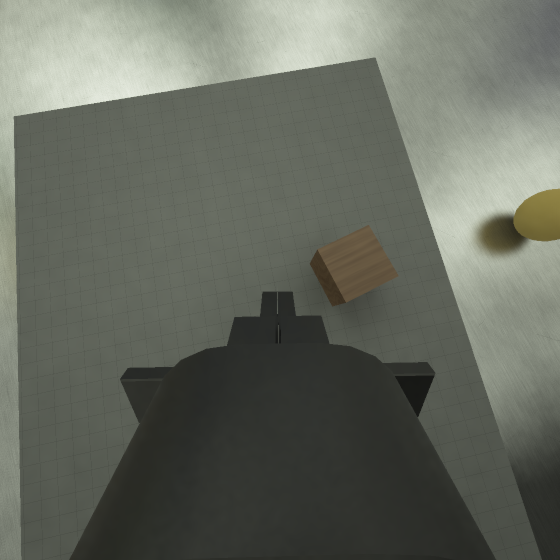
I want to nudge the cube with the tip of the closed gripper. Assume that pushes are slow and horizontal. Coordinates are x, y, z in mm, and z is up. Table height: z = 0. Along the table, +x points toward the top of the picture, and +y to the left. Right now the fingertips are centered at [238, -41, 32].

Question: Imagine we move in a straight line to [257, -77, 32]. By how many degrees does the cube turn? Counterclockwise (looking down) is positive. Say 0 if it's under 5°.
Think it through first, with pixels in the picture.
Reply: The push goes from [277, 303] to [336, 272].
In the picture, it goes mostly right.
The center of mass is at [348, 269]. Projected to the push's height, it's at [355, 264].
The push's line passes through the center of mass.
Pushing right, through the center of mass, slides it with almost no turn.
Answer: 0

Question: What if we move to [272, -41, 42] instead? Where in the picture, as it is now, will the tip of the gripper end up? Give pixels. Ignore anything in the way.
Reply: [277, 243]

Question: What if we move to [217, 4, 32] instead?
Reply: [202, 338]

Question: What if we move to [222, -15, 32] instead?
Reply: [235, 330]
